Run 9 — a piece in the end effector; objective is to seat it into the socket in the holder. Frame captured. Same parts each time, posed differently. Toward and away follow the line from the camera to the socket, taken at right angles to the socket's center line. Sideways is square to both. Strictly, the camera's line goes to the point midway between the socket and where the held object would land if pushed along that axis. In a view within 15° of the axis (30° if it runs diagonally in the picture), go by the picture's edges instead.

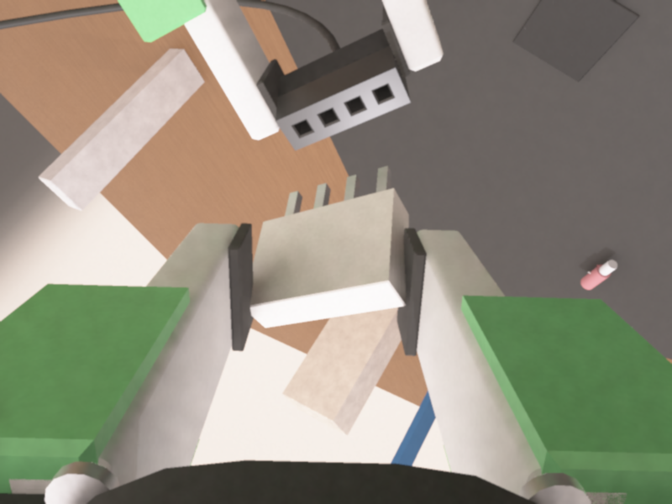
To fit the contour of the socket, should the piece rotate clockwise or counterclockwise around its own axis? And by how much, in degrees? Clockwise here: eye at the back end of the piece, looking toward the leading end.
Clockwise, 0.3°
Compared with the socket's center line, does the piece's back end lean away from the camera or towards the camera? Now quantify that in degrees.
Away, 4.7°
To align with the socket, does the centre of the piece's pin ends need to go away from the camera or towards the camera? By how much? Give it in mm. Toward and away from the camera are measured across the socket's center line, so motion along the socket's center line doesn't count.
Towards, 3.1 mm
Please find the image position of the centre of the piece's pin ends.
(338, 183)
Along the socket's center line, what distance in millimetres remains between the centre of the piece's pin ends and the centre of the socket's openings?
25.5 mm

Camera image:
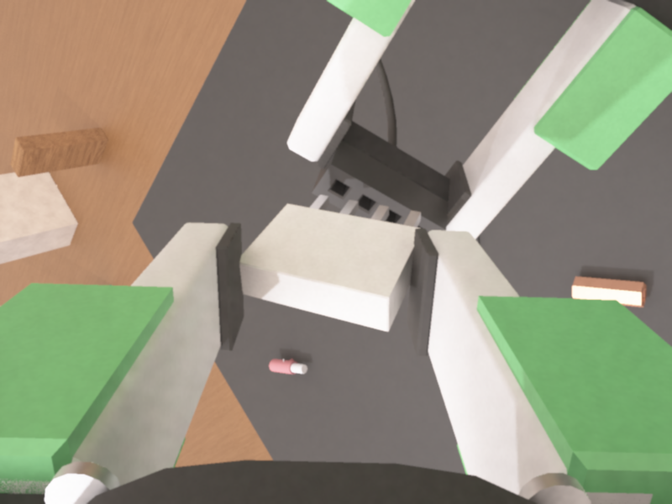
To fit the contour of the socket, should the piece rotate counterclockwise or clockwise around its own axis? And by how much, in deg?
Clockwise, 33.3°
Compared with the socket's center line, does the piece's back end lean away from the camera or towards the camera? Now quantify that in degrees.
Towards, 3.9°
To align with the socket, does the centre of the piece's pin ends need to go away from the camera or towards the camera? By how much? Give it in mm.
Away, 5.8 mm
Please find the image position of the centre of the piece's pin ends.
(368, 207)
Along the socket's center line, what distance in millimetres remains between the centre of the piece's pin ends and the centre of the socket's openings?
6.2 mm

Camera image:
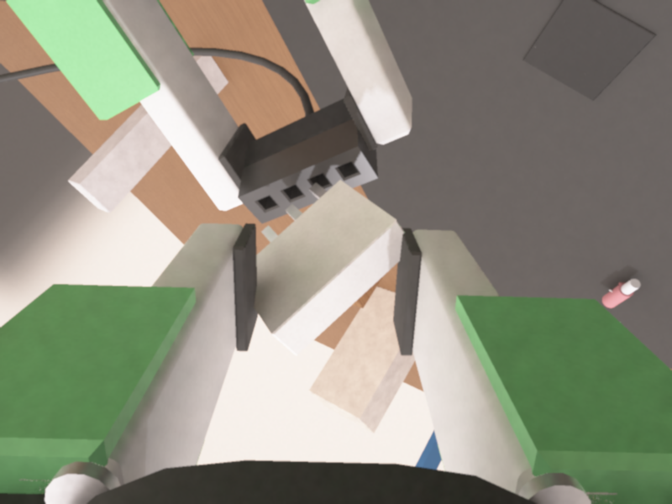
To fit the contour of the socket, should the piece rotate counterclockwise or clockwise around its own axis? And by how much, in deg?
Clockwise, 0.2°
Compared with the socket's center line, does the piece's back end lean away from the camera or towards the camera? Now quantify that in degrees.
Towards, 22.9°
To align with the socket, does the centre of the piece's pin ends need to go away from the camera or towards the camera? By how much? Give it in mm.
Towards, 4.7 mm
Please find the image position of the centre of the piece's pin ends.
(279, 220)
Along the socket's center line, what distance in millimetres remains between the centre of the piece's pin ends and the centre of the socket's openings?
7.9 mm

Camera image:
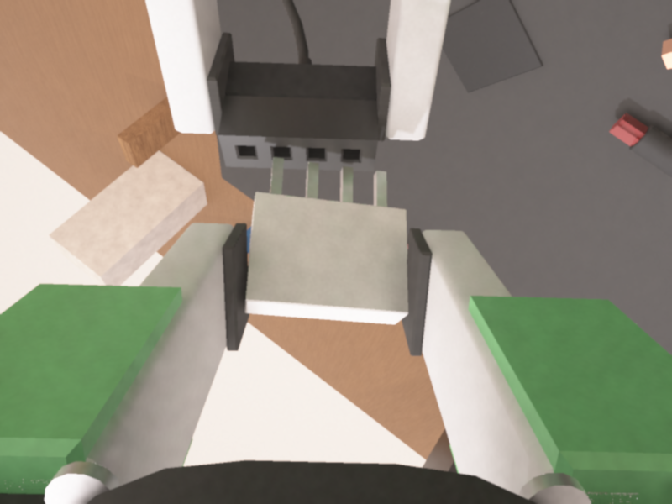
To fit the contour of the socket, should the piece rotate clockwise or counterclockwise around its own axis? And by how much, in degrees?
Counterclockwise, 10.3°
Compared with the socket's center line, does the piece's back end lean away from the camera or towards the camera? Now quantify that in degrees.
Away, 6.1°
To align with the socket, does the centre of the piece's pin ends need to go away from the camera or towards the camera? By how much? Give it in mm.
Towards, 1.9 mm
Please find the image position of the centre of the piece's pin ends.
(330, 167)
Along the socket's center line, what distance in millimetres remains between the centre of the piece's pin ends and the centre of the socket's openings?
1.8 mm

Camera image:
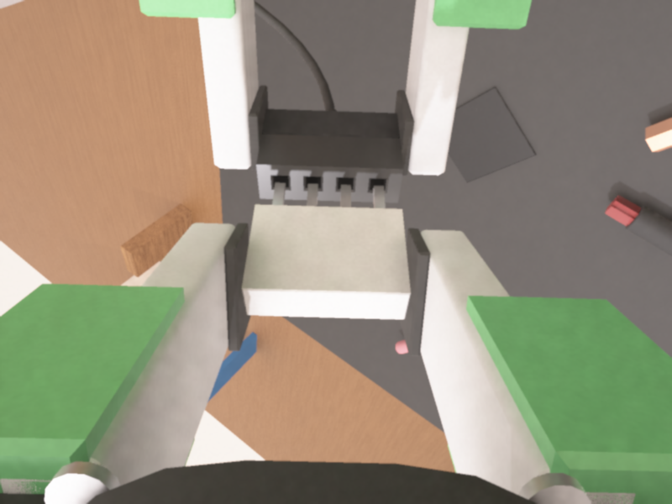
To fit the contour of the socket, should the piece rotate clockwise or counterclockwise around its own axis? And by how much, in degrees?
0.0°
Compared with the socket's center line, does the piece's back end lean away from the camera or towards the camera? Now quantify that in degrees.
0.0°
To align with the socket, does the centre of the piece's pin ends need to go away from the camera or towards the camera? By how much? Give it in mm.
0.0 mm
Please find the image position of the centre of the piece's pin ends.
(329, 188)
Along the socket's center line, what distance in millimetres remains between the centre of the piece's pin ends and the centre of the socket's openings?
1.4 mm

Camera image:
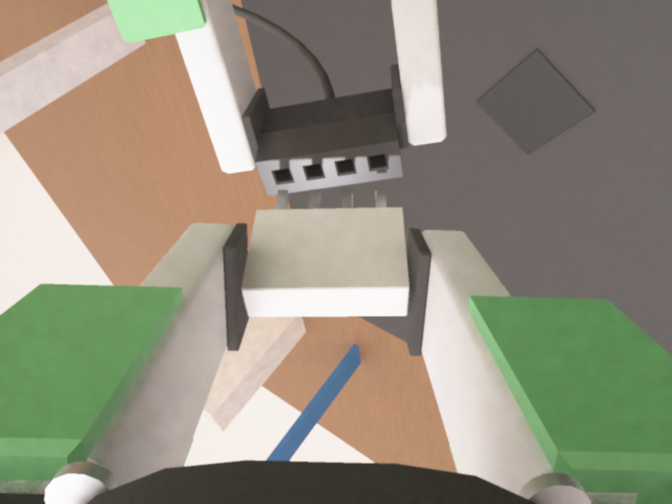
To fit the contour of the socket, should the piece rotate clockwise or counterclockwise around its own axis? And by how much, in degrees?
Counterclockwise, 8.3°
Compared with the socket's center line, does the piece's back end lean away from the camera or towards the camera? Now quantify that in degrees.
Towards, 2.6°
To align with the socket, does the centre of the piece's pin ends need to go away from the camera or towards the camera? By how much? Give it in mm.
Towards, 3.5 mm
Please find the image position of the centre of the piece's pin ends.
(331, 192)
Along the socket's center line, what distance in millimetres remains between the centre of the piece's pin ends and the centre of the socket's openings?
4.5 mm

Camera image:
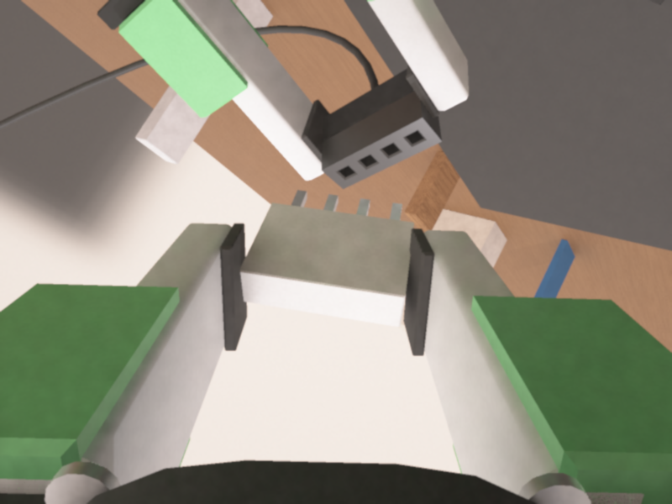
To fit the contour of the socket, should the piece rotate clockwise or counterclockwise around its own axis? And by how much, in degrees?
Counterclockwise, 37.9°
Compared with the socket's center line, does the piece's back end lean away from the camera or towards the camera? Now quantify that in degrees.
Towards, 16.9°
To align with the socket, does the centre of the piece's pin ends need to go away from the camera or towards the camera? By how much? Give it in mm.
Away, 12.0 mm
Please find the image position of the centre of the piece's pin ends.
(349, 200)
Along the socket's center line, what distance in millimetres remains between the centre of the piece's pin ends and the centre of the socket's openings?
25.8 mm

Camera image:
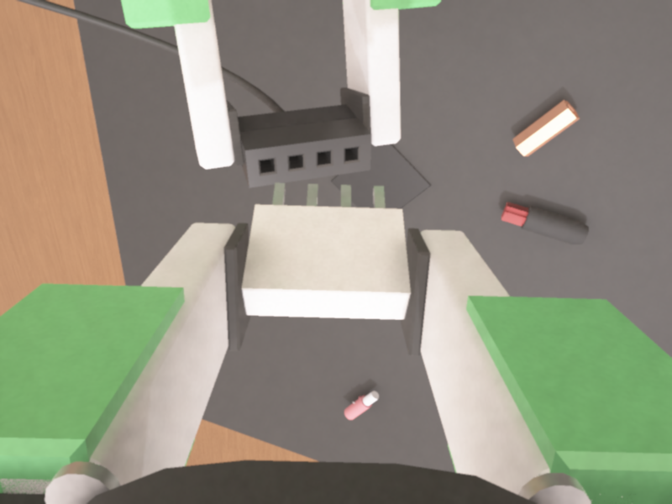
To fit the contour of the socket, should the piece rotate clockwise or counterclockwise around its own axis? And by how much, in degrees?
0.0°
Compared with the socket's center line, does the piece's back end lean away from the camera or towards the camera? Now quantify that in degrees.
Away, 3.9°
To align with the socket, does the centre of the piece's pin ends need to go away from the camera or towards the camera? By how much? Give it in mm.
Away, 1.9 mm
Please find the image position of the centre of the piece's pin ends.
(329, 188)
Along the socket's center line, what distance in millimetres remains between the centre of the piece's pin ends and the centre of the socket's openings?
19.0 mm
